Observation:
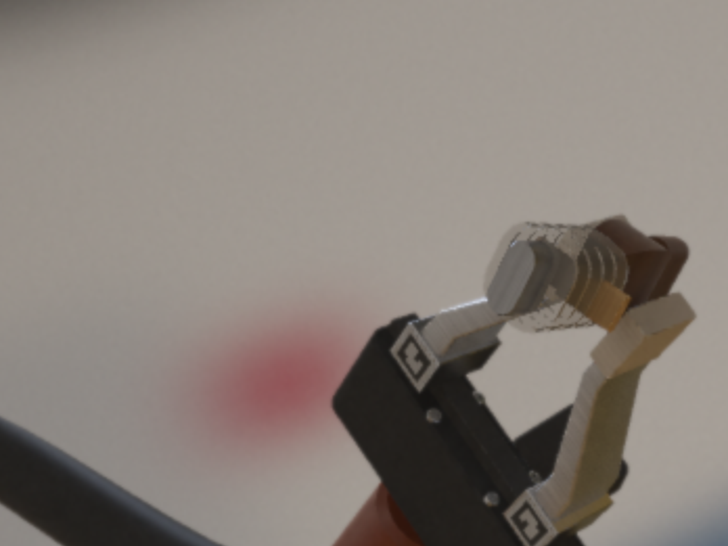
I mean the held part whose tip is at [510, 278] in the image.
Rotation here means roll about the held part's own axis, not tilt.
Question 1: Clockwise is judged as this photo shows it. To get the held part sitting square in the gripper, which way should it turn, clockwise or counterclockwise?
Clockwise
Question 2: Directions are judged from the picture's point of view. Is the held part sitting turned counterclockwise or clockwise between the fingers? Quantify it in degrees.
19° counterclockwise
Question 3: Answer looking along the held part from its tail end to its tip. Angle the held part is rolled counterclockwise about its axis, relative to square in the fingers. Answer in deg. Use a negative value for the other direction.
-19
